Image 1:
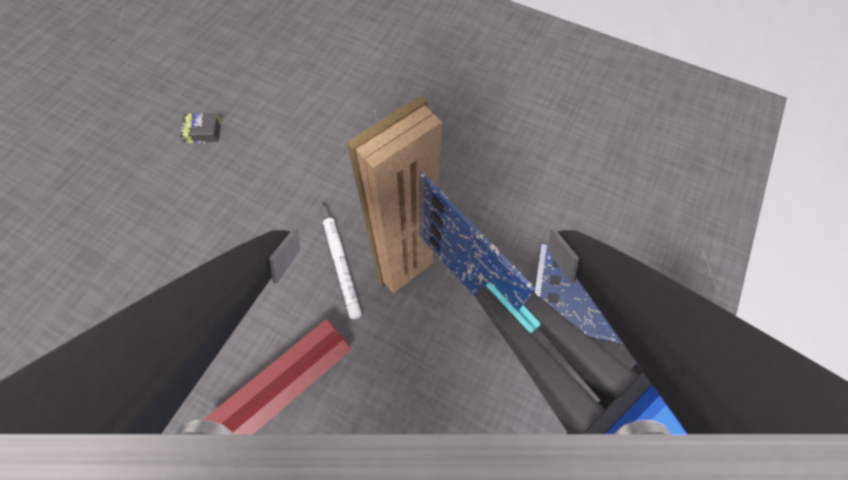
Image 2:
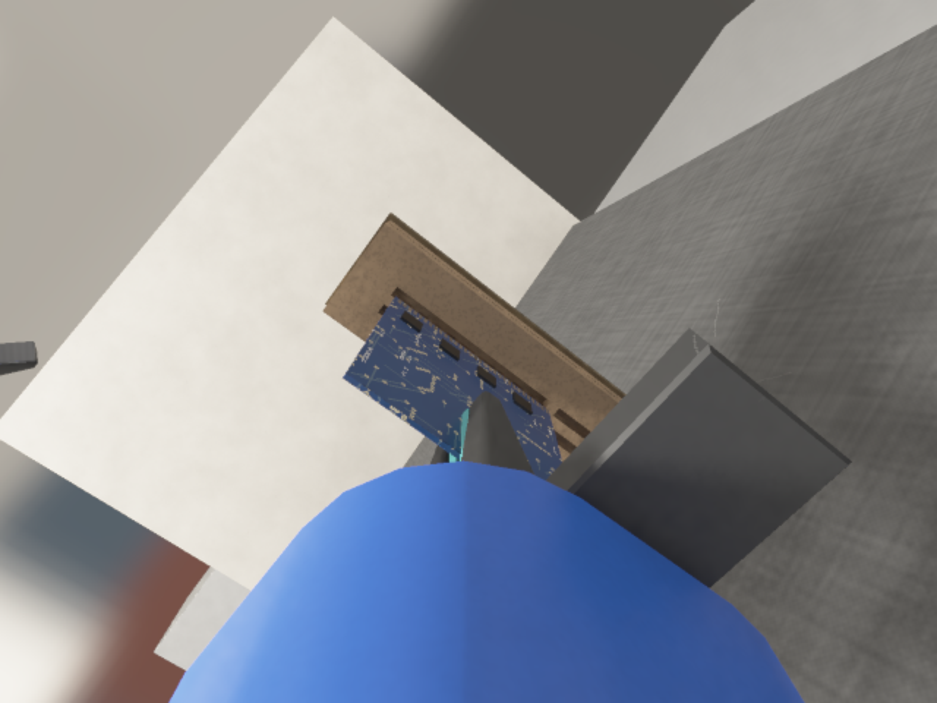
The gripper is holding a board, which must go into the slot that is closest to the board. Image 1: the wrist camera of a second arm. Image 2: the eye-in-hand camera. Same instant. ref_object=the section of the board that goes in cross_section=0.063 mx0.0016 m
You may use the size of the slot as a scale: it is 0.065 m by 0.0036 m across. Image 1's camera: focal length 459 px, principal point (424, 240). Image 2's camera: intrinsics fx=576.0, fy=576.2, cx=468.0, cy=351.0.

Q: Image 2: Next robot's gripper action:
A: It's lined up and straight, so slide it straight in.
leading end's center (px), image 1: (420, 207)
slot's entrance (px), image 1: (413, 199)
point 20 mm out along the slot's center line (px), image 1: (439, 226)
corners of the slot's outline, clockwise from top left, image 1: (409, 164), (416, 159), (416, 226), (412, 229)
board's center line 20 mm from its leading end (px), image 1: (446, 235)
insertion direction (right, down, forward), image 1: [-0.64, -0.70, 0.32]
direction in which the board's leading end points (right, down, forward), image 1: [-0.64, -0.70, 0.32]
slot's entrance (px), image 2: (473, 349)
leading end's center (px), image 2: (472, 356)
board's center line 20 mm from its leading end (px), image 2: (471, 378)
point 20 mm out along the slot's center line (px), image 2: (471, 370)
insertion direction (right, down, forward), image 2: [0.02, -0.31, 0.95]
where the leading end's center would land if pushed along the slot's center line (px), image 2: (473, 351)
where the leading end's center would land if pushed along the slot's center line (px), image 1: (413, 200)
